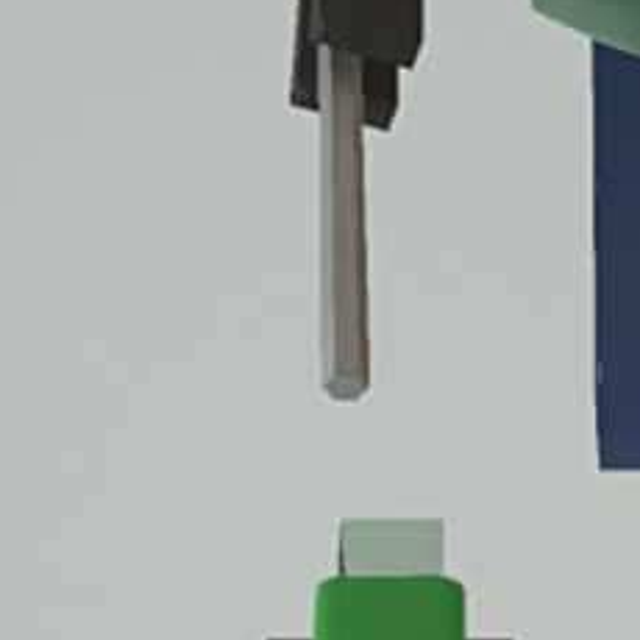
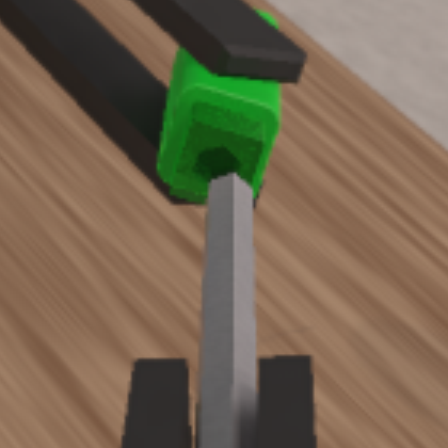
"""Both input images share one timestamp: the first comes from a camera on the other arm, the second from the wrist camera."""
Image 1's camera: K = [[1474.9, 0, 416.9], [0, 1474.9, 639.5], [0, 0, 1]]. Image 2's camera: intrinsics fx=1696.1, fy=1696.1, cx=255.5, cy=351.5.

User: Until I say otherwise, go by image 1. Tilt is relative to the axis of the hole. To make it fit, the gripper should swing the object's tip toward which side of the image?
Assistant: Left

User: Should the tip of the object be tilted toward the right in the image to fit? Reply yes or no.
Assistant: no

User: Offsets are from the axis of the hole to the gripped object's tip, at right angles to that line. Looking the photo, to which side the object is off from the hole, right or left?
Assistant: Left
